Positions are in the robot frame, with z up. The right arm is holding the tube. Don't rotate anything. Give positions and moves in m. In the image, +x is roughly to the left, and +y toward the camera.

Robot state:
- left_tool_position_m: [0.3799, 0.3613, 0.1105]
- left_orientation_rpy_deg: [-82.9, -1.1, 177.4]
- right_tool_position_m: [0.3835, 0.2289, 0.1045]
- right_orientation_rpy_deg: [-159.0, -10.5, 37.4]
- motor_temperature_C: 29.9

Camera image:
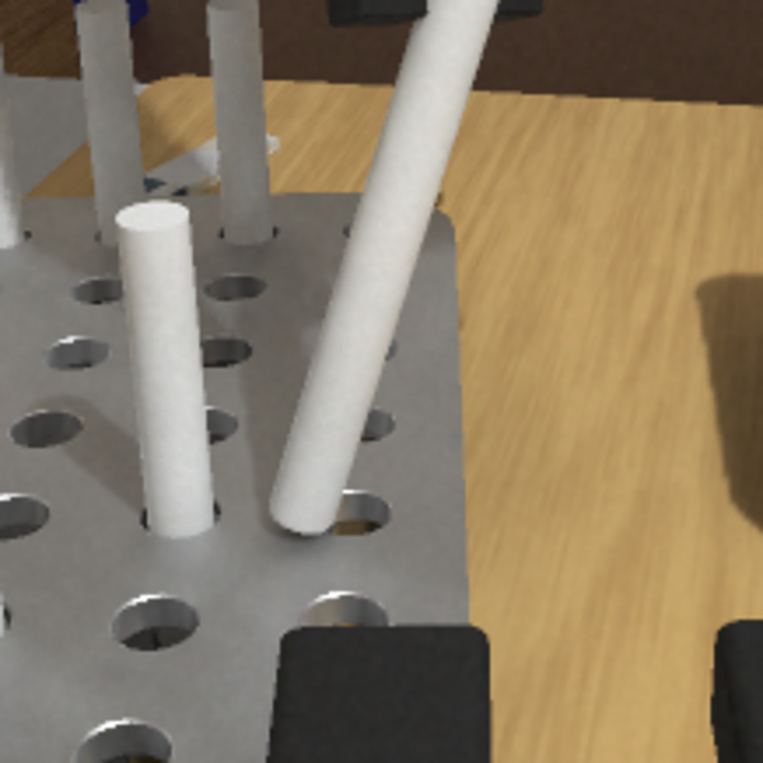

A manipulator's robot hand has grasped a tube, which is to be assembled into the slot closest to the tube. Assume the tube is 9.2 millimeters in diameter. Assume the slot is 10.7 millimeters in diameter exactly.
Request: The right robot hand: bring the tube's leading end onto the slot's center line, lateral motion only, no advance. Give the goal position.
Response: [0.3765, 0.2256, 0.1045]
